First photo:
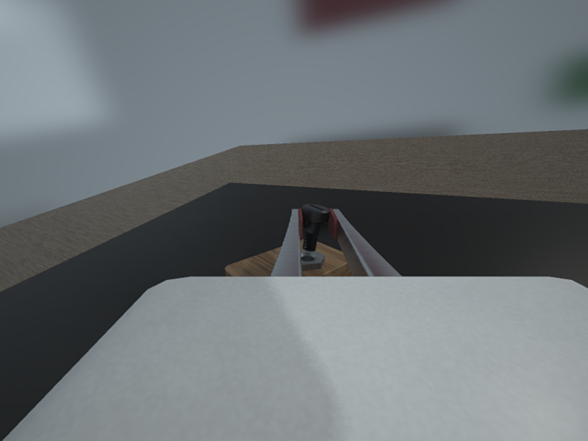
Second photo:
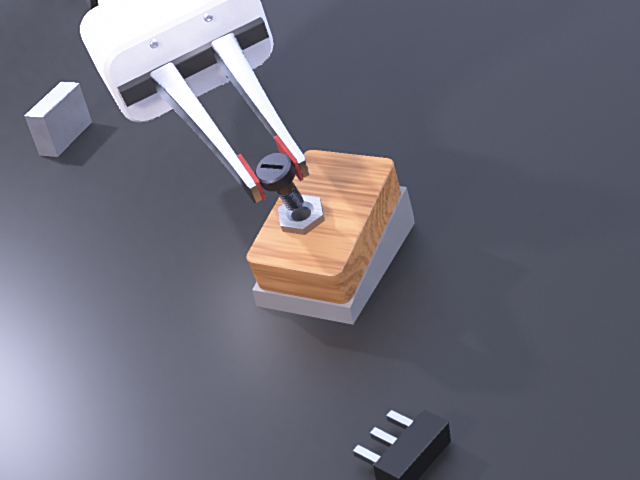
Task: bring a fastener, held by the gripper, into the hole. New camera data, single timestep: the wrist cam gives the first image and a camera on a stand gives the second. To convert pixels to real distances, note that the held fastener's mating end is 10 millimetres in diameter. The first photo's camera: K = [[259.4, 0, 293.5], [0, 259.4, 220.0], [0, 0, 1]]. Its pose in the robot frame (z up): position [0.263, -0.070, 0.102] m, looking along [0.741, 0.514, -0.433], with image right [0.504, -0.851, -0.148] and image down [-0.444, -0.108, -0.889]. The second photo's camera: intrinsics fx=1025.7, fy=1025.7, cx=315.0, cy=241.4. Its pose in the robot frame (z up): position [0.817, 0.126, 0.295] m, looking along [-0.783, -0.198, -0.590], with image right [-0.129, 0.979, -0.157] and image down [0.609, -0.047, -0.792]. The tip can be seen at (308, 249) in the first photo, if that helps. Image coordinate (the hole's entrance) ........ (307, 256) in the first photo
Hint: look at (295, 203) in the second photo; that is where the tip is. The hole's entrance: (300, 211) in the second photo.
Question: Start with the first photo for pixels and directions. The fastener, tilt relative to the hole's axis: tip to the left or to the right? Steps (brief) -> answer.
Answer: Tip at (308, 249)
30 mm back along its center line: (316, 208)
If it were straight, that would be at (309, 208)
The difference has a component of 6.8 px to the right
At about 1.49 px/mm, that's 6.8 / 1.49 = 4.6 mm
Its tail end leans asin(4.6 / 30) = 9° that way, so its tip points to the left
So: Left
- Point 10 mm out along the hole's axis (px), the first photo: (307, 243)
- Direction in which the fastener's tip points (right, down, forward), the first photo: [-0.16, 0.95, 0.28]
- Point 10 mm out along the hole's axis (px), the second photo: (295, 197)
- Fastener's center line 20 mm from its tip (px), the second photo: (280, 179)
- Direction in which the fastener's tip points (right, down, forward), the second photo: [0.36, 0.56, 0.75]
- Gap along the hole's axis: 6.1 mm
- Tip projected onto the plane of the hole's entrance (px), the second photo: (298, 211)
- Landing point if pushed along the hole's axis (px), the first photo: (308, 256)
